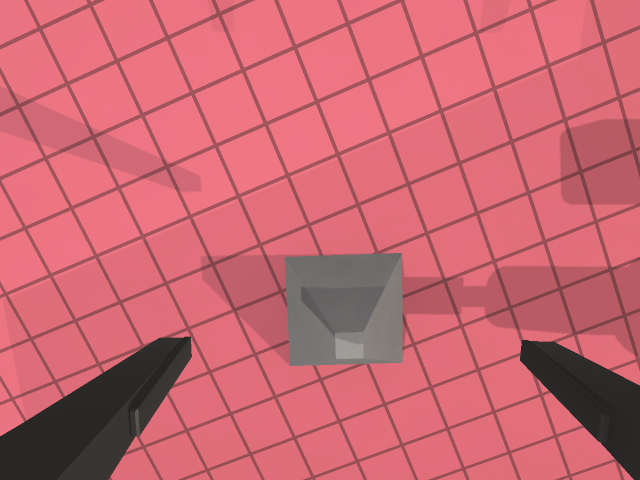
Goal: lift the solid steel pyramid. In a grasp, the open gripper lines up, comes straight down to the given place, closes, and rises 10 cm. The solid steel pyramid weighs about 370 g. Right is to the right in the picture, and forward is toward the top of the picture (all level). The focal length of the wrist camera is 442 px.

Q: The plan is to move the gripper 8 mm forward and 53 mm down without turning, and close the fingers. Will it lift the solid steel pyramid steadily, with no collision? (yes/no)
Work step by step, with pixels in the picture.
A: Open fingertips: (228, 272) and (464, 274)
Their height above the table: 24 mm
Way in: clear.
Between the pads: nothing. They close 7 mm to the side of it.
Answer: no
